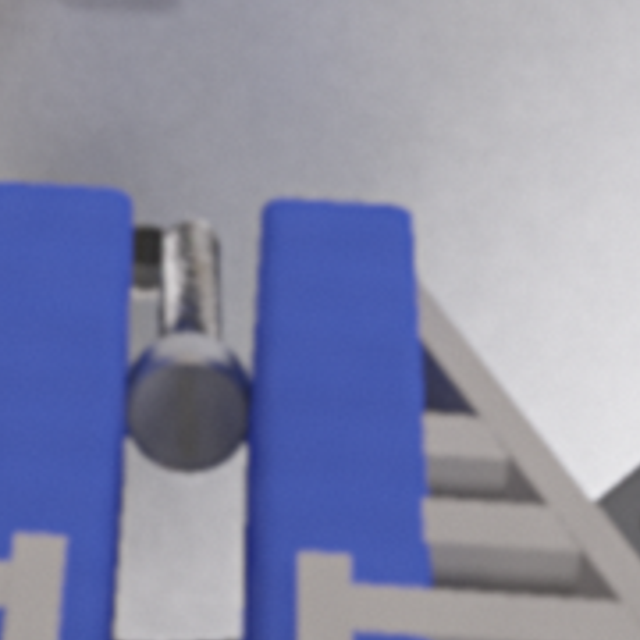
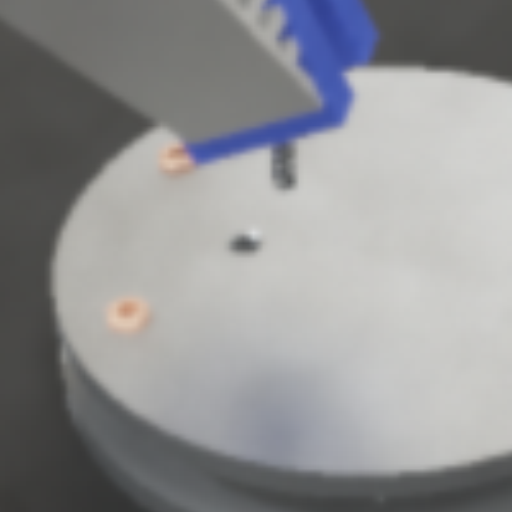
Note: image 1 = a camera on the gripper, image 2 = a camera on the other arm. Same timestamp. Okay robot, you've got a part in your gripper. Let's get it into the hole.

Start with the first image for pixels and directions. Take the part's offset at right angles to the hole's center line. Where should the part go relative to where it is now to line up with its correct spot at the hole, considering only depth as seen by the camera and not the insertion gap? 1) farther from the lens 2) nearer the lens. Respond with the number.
1
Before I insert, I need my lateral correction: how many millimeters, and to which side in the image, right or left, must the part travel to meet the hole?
2.4 mm, left
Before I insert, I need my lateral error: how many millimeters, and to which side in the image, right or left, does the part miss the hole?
2.4 mm, right
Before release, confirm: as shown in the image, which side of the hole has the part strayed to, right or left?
Right
